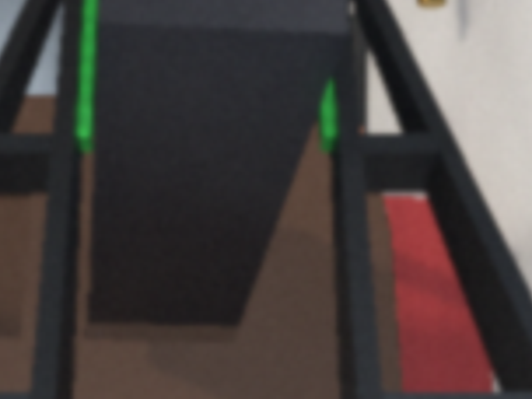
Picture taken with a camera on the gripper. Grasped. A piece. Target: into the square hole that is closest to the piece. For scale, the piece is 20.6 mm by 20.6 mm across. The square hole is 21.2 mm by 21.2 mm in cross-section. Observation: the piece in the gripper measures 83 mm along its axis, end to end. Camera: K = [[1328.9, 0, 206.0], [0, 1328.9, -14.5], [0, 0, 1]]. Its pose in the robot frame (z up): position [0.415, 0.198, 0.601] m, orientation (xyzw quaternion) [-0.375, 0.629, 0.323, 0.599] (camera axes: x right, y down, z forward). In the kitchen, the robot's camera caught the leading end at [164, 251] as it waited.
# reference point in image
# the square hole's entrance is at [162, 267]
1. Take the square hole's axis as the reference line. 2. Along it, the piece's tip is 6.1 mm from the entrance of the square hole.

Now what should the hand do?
It's lined up and straight, so guide it straight in.

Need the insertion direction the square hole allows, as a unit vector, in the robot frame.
[0.00, 1.00, 0.00]

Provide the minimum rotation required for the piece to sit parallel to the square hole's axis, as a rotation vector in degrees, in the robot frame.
[0, 0, 0]
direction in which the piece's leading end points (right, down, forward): [-0.09, 0.51, 0.86]
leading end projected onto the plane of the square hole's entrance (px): [162, 266]
